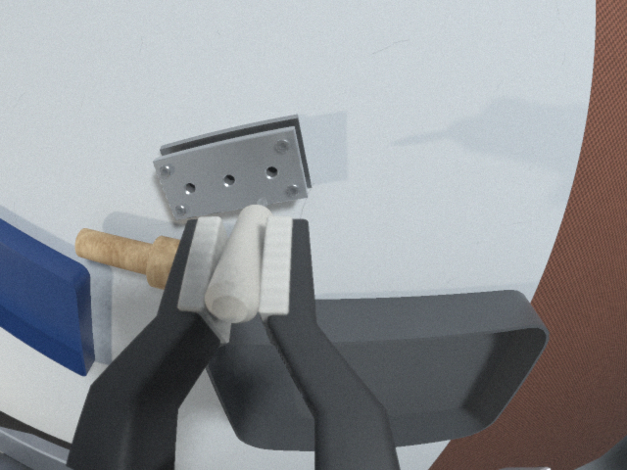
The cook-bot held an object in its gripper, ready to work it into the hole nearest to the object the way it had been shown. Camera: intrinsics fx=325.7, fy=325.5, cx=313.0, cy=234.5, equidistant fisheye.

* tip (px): [264, 197]
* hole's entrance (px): [271, 172]
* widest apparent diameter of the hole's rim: 12 px
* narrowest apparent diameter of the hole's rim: 11 px
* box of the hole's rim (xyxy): [266, 167, 277, 177]
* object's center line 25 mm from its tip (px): [254, 227]
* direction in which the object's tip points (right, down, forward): [-0.02, -0.46, 0.89]
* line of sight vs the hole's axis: 24°
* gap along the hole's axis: 21.0 mm
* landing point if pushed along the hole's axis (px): [270, 174]
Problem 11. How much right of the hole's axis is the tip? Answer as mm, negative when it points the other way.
-0.1
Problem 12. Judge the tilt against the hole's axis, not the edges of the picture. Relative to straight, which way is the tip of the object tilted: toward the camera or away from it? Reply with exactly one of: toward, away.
away
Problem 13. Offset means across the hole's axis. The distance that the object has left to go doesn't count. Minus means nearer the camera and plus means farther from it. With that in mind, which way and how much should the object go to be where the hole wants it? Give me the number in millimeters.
-1.1 mm
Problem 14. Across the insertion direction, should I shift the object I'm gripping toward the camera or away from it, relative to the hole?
I should shift it toward the camera.
